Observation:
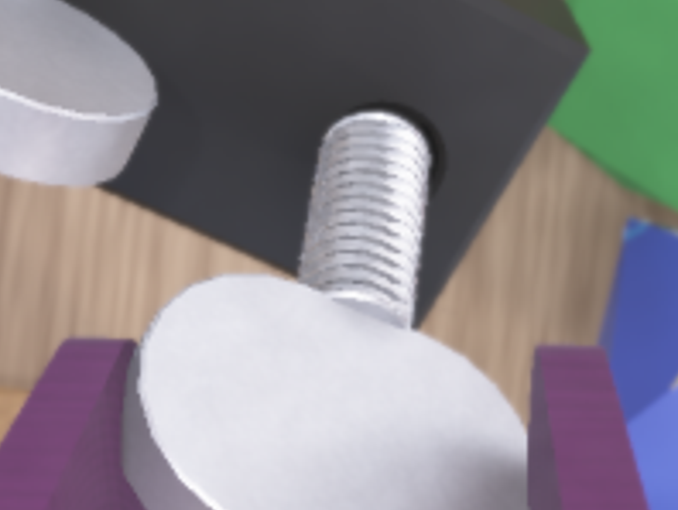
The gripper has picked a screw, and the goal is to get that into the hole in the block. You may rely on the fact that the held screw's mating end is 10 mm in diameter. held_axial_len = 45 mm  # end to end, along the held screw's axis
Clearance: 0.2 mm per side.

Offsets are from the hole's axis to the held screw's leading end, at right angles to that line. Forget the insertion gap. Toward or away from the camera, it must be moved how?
Away from the camera
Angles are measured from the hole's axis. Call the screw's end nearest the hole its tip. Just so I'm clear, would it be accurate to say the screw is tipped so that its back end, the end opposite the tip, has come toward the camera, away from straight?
No
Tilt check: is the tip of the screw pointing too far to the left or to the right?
right
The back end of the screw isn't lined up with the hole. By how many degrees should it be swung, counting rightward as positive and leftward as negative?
+8.7°
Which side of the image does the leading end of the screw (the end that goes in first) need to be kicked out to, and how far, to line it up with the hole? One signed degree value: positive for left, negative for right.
8.7°
